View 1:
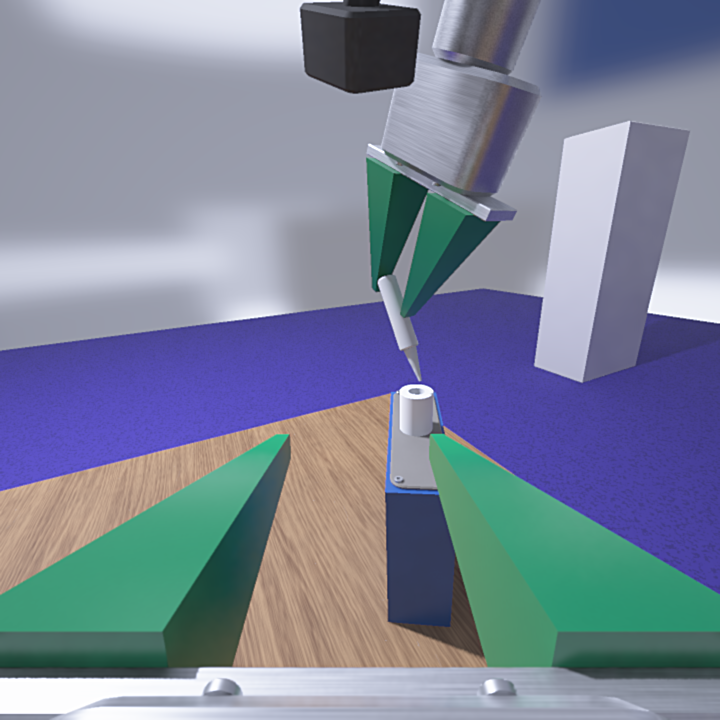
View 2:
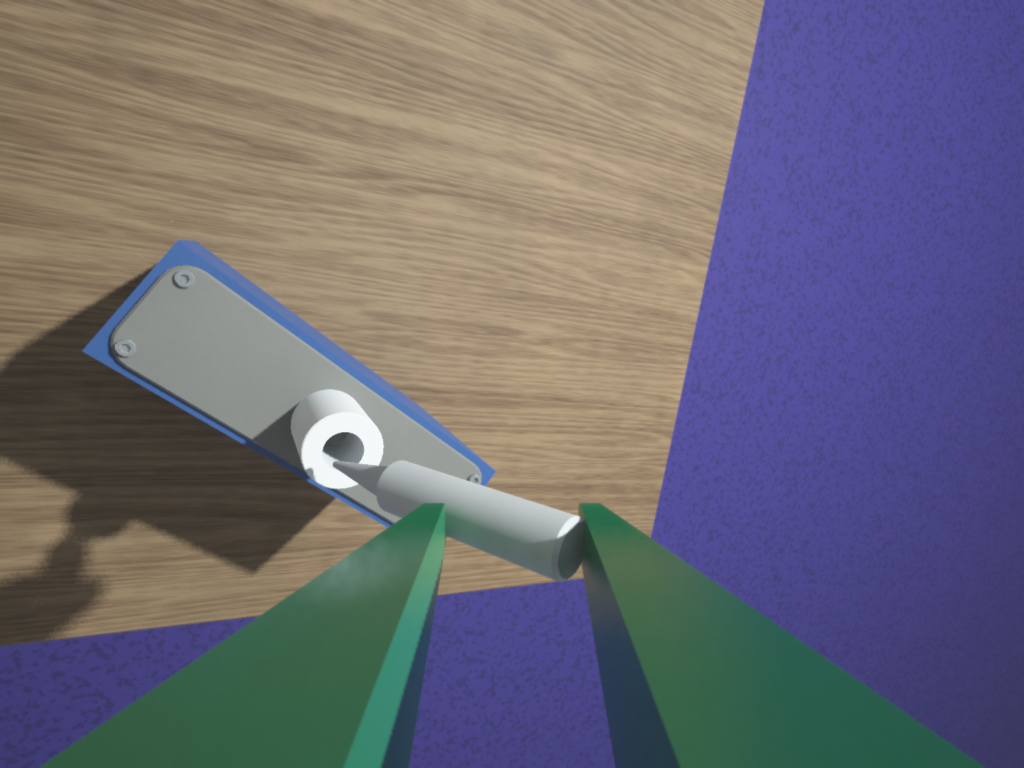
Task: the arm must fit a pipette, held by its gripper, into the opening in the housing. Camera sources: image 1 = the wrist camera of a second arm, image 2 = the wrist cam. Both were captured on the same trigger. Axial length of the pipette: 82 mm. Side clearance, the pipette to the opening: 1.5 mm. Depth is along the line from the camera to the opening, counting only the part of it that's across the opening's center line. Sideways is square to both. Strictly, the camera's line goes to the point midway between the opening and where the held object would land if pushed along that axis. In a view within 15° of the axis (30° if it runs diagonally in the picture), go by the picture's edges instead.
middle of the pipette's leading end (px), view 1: (420, 380)
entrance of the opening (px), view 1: (416, 391)
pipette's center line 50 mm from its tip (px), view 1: (399, 317)
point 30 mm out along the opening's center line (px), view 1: (417, 354)
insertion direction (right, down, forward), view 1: [0.04, 0.94, 0.33]
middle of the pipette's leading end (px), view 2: (335, 464)
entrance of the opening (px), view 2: (343, 451)
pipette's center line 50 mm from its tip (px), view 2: (461, 509)
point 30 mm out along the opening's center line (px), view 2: (363, 487)
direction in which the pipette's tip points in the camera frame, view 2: [-0.80, -0.14, 0.58]
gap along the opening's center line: 9.9 mm
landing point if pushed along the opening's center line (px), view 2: (329, 453)
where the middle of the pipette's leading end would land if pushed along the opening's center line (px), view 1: (420, 393)
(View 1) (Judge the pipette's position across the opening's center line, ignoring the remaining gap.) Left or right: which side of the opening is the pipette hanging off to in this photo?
right
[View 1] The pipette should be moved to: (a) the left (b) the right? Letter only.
a
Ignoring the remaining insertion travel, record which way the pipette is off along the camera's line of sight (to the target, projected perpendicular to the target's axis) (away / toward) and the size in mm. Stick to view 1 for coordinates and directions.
Toward, 3.0 mm
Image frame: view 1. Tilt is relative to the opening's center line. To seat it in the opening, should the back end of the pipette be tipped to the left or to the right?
right
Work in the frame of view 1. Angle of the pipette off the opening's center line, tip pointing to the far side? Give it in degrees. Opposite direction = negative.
-20.2
